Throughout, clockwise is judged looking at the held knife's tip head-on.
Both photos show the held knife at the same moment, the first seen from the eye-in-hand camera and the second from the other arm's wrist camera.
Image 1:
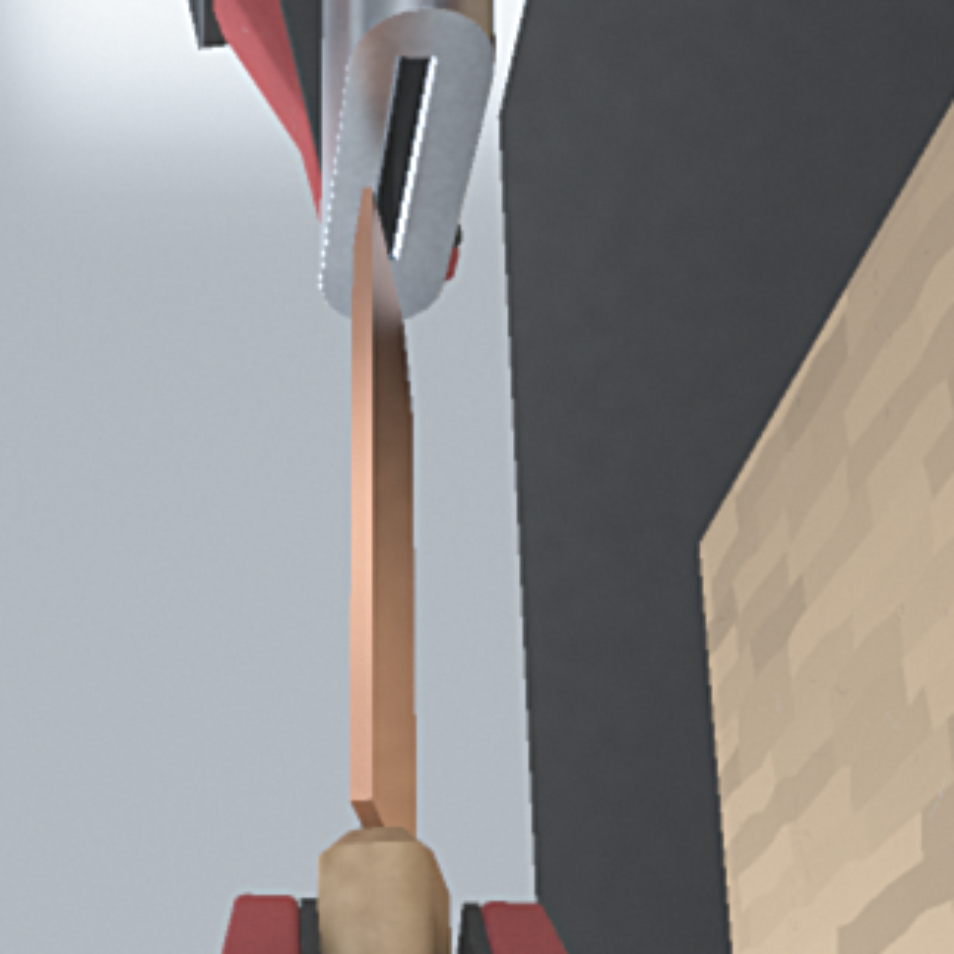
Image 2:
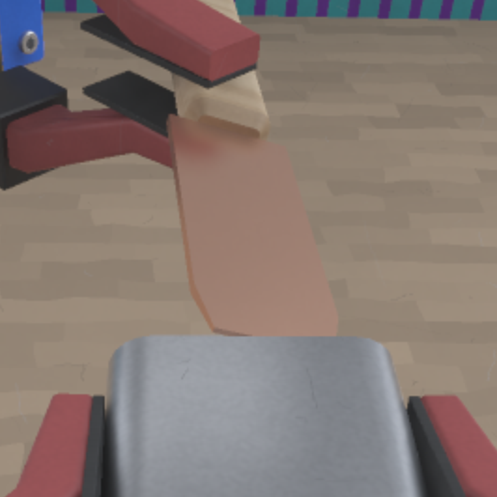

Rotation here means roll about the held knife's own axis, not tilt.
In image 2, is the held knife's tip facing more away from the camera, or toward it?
toward

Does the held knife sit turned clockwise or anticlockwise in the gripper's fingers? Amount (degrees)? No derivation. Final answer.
16 degrees clockwise
